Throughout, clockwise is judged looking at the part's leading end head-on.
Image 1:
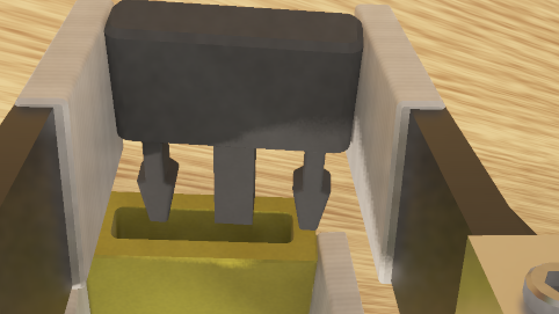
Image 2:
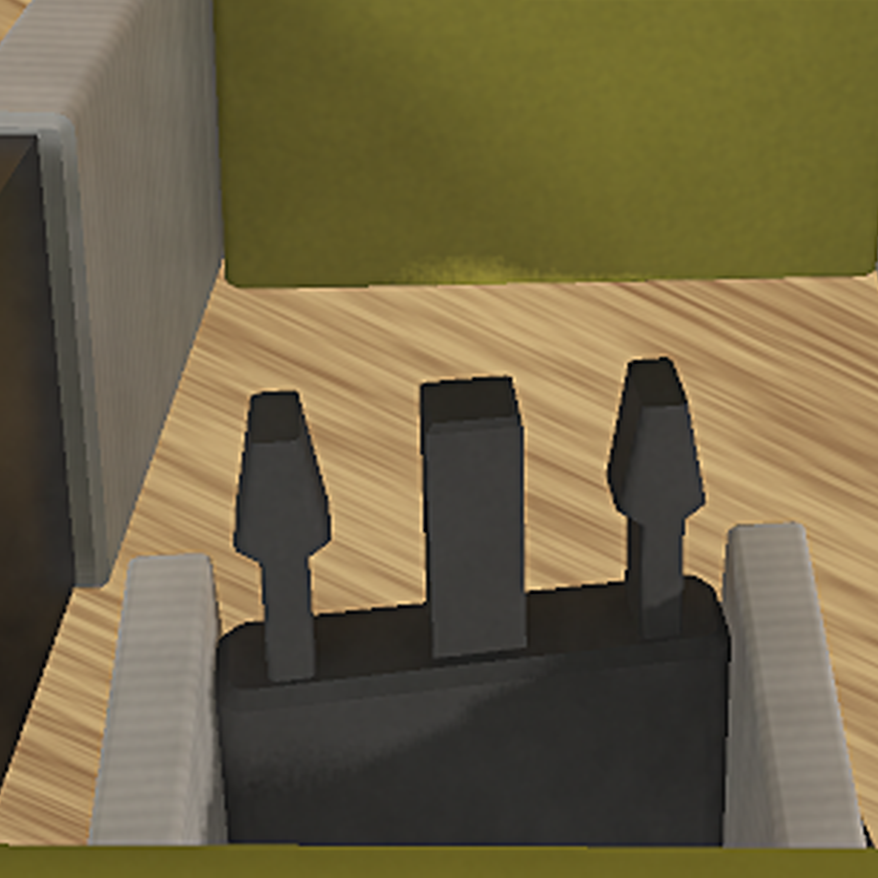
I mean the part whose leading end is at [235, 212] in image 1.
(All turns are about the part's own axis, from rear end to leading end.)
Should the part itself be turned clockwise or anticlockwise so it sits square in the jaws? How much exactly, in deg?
5 deg clockwise

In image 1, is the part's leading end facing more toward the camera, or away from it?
away

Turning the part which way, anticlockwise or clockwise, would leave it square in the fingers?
clockwise
